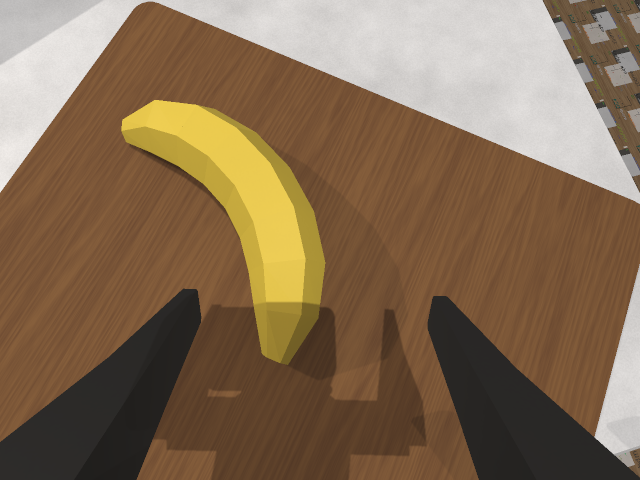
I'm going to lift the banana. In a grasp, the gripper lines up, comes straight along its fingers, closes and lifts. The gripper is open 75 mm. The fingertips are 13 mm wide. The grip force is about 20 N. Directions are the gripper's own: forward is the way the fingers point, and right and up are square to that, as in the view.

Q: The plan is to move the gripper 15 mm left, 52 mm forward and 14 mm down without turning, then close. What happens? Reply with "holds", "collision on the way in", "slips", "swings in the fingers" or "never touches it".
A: holds

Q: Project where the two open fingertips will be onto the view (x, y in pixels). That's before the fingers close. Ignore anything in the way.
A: (202, 261) and (363, 265)

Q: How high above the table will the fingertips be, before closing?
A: 7 mm

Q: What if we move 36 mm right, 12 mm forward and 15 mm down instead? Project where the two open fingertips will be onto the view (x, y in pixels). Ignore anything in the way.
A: (310, 320) and (511, 326)

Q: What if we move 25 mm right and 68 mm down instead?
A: (279, 443) and (463, 448)

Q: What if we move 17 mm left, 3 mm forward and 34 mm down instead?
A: (166, 372) and (366, 377)

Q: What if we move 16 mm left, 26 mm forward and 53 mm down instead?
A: (194, 364) and (360, 369)

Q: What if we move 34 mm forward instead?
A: (225, 253) and (408, 259)

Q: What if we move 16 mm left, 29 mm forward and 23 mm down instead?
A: (188, 306) and (365, 311)

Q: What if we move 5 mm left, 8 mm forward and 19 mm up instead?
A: (186, 240) and (418, 247)

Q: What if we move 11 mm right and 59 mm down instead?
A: (243, 427) and (432, 431)
